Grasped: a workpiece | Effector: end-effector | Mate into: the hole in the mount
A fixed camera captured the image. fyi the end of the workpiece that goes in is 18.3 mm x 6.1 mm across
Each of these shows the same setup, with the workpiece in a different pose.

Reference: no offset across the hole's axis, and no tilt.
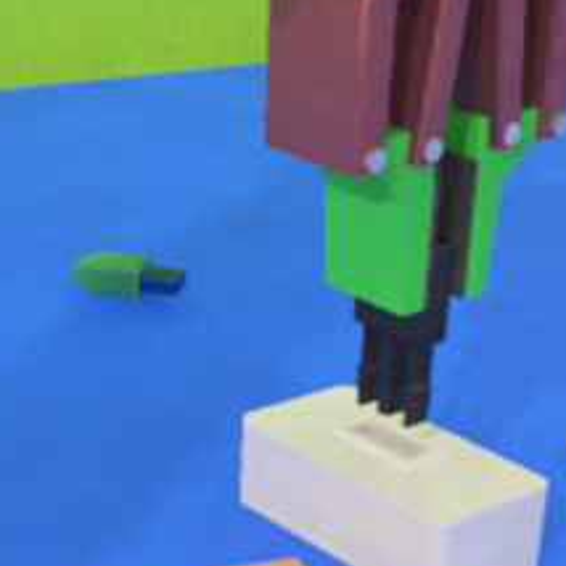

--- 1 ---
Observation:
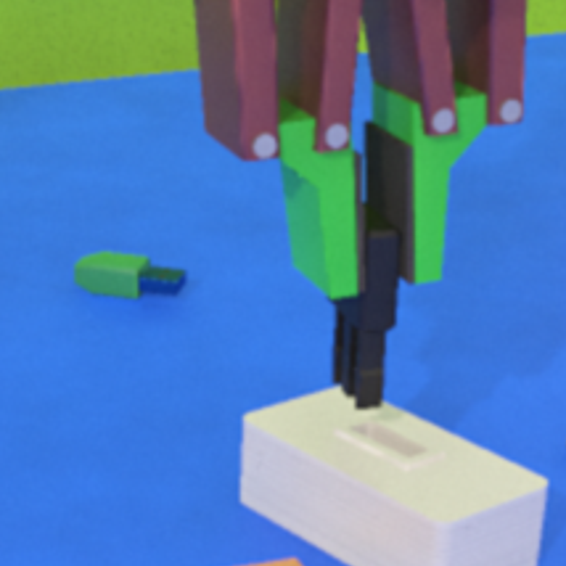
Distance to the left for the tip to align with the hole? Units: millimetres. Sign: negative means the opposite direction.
-8.2
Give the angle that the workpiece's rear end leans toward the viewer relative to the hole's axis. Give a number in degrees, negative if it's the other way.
1
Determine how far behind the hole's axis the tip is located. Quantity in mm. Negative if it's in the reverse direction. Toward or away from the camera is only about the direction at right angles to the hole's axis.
7.9
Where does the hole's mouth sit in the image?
(389, 439)
